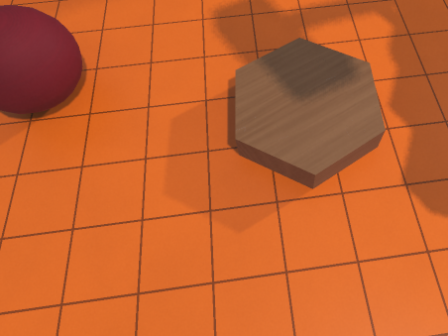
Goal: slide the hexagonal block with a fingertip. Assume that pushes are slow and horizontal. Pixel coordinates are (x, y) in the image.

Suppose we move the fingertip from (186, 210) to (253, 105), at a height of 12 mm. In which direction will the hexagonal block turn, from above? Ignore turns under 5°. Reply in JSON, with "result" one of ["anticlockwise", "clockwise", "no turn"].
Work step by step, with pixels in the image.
In the image, it goes mostly up.
The center of mass is at (305, 108). Projected to the push's height, it's at (306, 103).
The push's line passes left of the center of mass.
Pushing up, left of the center of mass, turns it clockwise.
Answer: {"result": "clockwise"}
